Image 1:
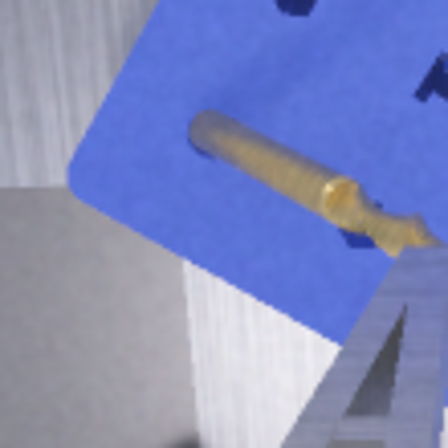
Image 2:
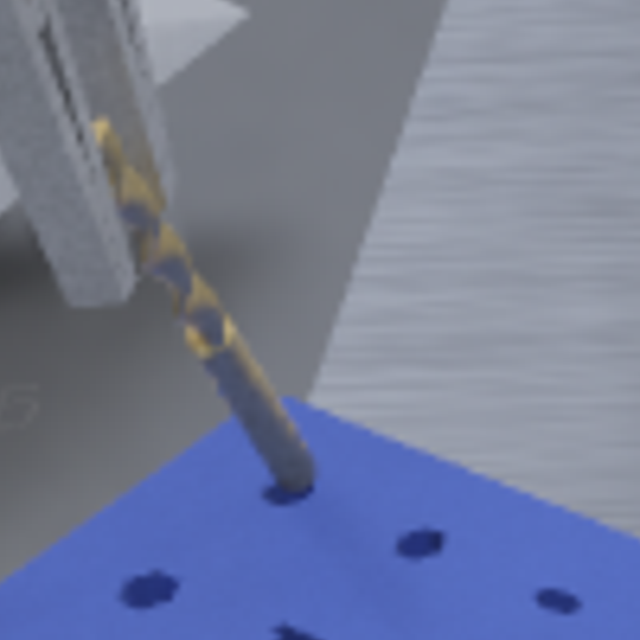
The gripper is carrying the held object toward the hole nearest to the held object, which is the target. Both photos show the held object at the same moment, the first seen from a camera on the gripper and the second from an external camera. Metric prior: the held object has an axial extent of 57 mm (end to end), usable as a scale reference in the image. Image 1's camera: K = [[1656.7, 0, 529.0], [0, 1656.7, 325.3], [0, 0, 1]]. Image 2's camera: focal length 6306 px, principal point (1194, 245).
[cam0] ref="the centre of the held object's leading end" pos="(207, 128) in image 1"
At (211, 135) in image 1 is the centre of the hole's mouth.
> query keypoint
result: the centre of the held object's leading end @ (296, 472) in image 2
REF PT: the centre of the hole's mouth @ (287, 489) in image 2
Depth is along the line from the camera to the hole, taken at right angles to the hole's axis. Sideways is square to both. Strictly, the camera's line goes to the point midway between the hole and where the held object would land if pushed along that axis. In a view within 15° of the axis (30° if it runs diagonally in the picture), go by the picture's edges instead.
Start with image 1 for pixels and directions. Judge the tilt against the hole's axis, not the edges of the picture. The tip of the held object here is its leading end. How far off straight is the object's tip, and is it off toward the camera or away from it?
18°, away from the camera
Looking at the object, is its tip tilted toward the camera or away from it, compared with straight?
away
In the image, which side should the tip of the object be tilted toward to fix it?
Right
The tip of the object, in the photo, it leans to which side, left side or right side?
left
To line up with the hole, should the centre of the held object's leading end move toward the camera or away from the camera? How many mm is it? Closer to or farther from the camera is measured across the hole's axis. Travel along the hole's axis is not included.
away, 0.8 mm
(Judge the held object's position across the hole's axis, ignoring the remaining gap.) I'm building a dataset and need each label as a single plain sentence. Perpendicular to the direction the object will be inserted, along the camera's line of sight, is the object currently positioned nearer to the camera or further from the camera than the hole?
It is positioned nearer to the camera.
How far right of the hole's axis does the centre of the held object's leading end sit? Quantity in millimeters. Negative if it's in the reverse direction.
-0.6
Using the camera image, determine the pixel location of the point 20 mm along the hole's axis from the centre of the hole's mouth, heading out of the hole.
(172, 205)
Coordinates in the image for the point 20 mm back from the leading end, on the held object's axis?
(309, 183)
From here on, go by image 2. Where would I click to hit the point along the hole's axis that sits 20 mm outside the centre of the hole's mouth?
(239, 275)
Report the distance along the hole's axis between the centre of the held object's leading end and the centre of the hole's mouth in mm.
1.6 mm
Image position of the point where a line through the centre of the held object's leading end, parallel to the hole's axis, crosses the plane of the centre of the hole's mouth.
(300, 488)
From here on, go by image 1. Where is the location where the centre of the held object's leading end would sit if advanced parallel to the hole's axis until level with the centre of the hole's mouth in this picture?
(210, 124)
